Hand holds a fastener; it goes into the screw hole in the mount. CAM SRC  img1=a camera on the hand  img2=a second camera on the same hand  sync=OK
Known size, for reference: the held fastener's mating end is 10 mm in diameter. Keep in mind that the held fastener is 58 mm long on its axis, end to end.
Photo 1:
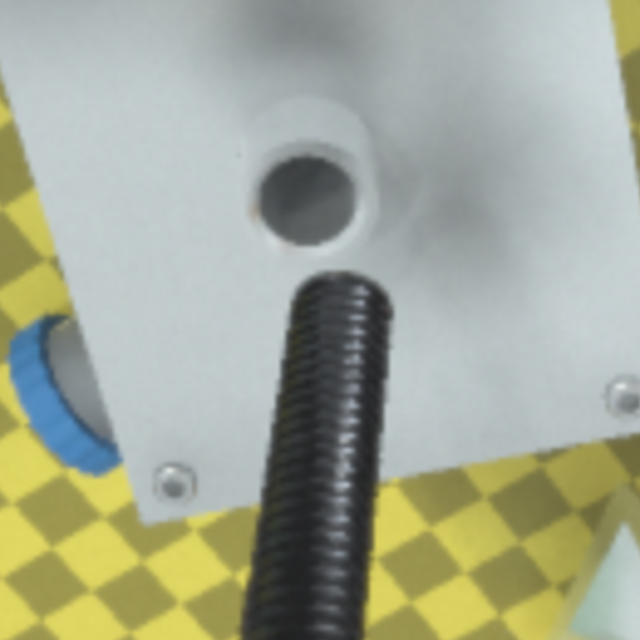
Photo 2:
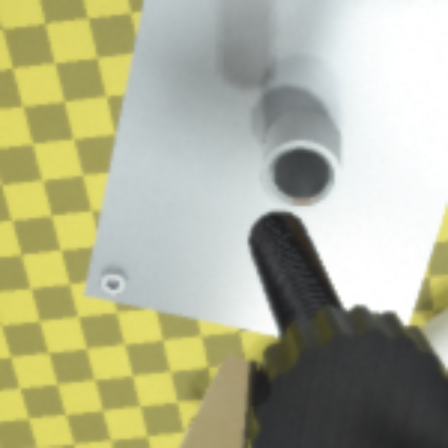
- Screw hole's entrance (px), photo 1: (307, 205)
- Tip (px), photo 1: (342, 304)
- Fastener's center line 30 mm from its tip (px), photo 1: (309, 572)
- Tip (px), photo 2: (277, 237)
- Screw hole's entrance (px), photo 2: (301, 177)
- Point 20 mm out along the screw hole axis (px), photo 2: (295, 239)
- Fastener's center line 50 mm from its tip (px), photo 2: (342, 395)
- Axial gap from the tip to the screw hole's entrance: 21.5 mm
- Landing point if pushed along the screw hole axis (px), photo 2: (284, 170)
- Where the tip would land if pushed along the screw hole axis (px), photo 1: (338, 204)
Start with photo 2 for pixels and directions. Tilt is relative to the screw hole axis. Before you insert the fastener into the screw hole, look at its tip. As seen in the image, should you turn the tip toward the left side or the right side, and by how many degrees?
The right side, 12 degrees
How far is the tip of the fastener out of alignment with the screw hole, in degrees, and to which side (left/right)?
12 degrees, left
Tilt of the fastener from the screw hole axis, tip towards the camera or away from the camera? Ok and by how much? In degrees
Away, 13 degrees
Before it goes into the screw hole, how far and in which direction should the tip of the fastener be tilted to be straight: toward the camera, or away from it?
13° toward the camera
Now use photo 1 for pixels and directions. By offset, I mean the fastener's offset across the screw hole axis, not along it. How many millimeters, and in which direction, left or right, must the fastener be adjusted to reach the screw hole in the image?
3.2 mm, left
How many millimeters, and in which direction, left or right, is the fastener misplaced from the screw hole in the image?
3.2 mm, right
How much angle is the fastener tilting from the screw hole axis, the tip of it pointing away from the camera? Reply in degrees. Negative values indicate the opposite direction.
-16
